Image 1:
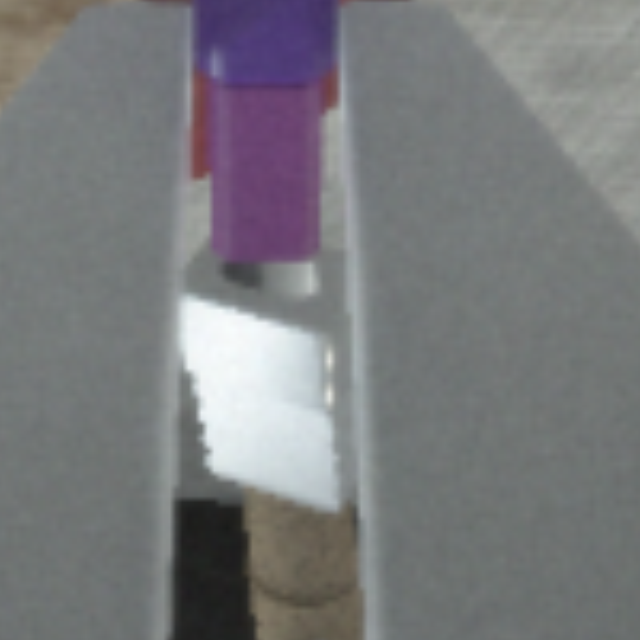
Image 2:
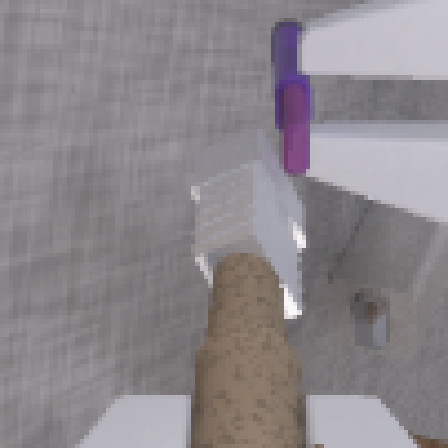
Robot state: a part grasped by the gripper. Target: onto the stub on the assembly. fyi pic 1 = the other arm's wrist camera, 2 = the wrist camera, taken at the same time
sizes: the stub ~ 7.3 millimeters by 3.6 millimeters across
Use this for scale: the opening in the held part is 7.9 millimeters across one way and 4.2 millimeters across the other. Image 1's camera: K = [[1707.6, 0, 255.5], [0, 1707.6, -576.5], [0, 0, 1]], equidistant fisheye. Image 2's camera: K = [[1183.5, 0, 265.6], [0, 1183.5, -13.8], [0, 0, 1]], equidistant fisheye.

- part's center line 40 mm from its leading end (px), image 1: (305,572)
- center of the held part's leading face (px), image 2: (248,180)
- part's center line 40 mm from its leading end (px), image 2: (247,380)
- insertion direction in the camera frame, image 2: [0.00, -0.24, 0.97]
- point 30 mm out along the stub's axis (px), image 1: (266,507)
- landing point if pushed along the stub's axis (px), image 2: (249,155)
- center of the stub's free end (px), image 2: (297,152)
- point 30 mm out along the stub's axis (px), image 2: (305,259)
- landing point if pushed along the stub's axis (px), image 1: (271,194)

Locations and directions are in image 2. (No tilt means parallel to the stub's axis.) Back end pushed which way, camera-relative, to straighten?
Toward the camera.

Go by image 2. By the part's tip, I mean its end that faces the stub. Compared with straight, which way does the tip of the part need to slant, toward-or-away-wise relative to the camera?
Away from the camera
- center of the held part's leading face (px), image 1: (271,272)

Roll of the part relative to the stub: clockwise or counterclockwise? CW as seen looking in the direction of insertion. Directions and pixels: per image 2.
counterclockwise

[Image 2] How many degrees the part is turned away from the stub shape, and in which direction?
27° counterclockwise
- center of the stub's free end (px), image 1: (266,252)
